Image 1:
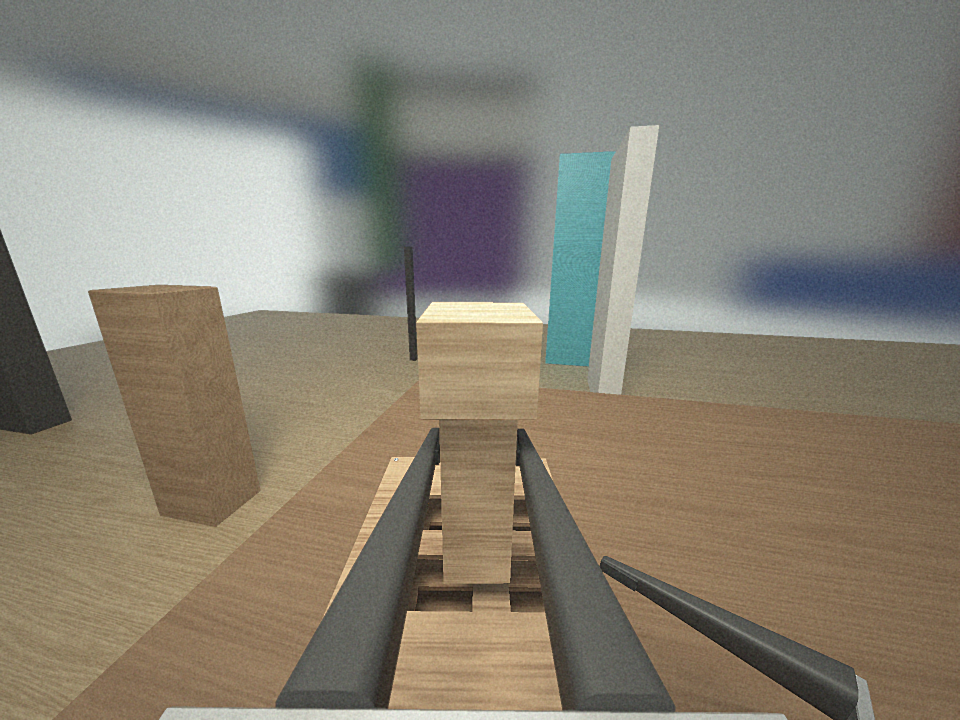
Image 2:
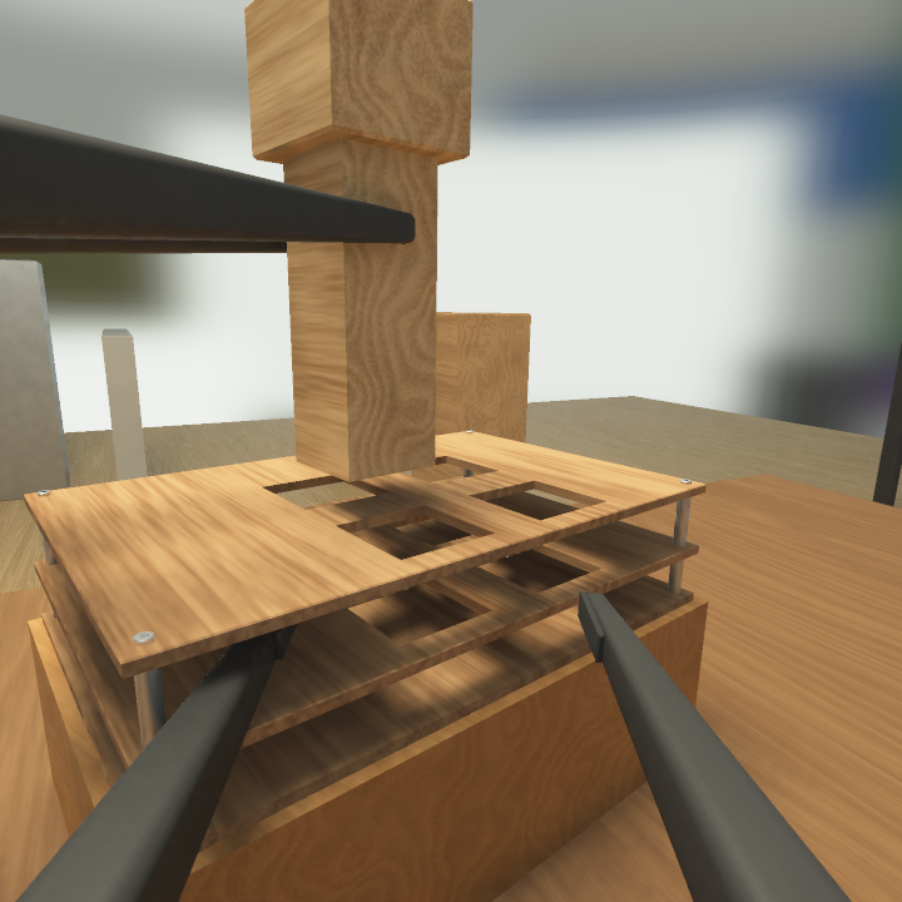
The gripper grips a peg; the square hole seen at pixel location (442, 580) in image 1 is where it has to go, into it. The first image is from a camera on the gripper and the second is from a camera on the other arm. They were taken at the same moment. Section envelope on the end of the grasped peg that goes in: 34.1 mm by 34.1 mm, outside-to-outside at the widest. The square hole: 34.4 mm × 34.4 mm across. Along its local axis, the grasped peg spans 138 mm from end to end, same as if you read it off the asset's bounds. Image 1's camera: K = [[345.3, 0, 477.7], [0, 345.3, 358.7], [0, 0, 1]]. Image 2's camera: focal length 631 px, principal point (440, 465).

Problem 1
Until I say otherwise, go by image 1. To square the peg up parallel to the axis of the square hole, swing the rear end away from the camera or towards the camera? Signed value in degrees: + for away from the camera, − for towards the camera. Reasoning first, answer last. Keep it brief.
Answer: Bottom at (476, 555)
50 mm back along its center line: (477, 479)
If it were straight, that would be at (477, 479)
The difference has a component of 0.0 px away from the camera
At about 1.22 px/mm, that's 0.0 / 1.22 = 0.0 mm
Its rear end leans asin(0.0 / 50) = 0° that way
Answer: 0
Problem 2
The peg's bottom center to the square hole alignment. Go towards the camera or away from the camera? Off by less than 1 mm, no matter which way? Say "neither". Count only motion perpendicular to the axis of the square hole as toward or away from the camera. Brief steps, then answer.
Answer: Image 1: bottom at (476, 555), square hole at (442, 580)
Image 2: bottom at (365, 463), square hole at (326, 489)
Let g be the gap along the axis, d the offset away from image 1's camera, and s the offset to the right in image 1
s ≈ 19.2 mm
In image 1 it looks 10.2 mm out along the axis: 0.65 g + 0.76 d - 0.05 s = 10.2
In image 2 it looks 8.4 mm out along the axis: 0.96 g + 0.14 d - 0.23 s = 8.4
Solving: g = 12.8 mm, d = 3.7 mm
Answer: Towards
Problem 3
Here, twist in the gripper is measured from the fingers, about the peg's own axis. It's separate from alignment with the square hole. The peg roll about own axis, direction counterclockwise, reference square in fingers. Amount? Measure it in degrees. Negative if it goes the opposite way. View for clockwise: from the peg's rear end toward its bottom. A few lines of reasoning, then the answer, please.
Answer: Across its bottom, its midline runs from (445, 555) to (506, 555)
Square in the fingers, that would run from (446, 555) to (506, 555)
So it's rolled about 1° counterclockwise
Answer: 1
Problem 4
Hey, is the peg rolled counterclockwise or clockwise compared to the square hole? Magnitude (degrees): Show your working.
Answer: Across its bottom, its midline runs from (445, 555) to (506, 555)
Matched to the square hole, that would run from (446, 555) to (506, 555)
So it's rolled about 1° counterclockwise
Answer: Counterclockwise, 1°
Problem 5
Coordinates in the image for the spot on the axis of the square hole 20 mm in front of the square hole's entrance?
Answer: (441, 552)
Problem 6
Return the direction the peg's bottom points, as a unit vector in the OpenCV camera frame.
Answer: [-0.01, 0.96, 0.30]
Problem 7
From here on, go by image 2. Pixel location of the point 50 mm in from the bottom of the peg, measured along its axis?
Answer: (362, 313)
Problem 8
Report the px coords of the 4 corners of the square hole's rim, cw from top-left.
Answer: (261, 487), (343, 473), (391, 492), (305, 509)
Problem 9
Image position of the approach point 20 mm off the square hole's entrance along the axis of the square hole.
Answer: (324, 435)
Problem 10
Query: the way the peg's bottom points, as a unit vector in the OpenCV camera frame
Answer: [-0.01, 0.97, 0.24]
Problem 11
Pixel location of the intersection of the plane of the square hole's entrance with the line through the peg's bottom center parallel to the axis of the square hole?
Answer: (365, 499)
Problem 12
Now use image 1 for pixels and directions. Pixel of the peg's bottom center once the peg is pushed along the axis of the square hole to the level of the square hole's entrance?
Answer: (476, 573)
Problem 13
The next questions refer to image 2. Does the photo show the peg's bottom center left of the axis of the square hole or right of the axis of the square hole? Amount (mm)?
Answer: Right, 13.8 mm
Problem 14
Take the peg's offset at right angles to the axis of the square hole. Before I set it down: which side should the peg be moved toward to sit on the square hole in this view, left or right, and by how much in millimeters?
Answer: Left, 13.8 millimeters
